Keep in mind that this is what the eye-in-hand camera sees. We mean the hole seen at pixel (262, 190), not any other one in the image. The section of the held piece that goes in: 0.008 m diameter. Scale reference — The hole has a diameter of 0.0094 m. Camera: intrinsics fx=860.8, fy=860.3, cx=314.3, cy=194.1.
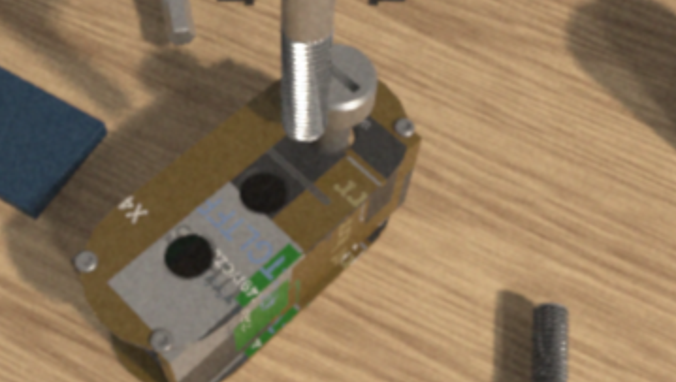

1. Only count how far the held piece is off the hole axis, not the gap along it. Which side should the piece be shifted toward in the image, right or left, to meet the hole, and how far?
Left, 7.6 mm
